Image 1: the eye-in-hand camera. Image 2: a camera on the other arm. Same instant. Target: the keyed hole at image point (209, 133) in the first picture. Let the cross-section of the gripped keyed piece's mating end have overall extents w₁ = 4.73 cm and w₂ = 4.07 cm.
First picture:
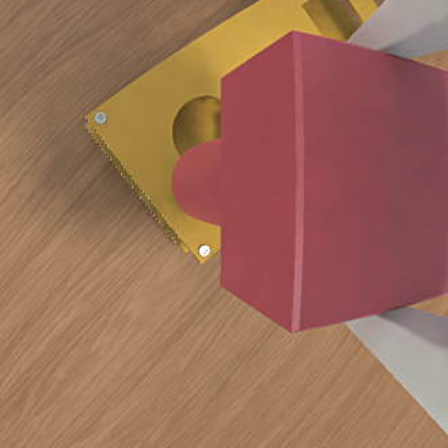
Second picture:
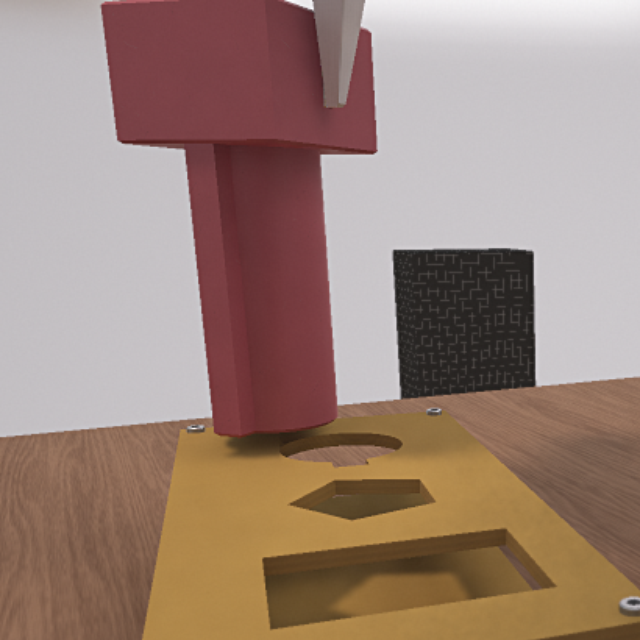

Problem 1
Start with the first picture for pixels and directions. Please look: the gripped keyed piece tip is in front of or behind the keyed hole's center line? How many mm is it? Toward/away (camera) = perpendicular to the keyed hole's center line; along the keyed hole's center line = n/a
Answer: in front, 7.2 mm
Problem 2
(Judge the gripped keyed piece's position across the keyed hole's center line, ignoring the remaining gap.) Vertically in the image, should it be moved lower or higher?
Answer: Higher
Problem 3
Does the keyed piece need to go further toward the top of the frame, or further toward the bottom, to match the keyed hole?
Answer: Further toward the top
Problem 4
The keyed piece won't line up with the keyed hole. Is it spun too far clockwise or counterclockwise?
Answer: It's spun 39° too far clockwise.
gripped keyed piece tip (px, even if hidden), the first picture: (209, 182)
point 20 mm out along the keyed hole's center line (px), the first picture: (222, 128)
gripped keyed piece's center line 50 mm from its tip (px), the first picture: (249, 182)
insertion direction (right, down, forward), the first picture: [-0.33, -0.01, 0.94]
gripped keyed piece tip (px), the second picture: (278, 421)
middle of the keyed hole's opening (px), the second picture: (342, 446)
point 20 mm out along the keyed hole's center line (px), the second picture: (337, 390)
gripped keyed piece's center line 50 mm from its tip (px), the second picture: (266, 278)
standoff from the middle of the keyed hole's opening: 6.7 mm
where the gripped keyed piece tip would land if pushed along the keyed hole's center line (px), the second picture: (280, 439)
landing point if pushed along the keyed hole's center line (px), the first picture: (205, 182)
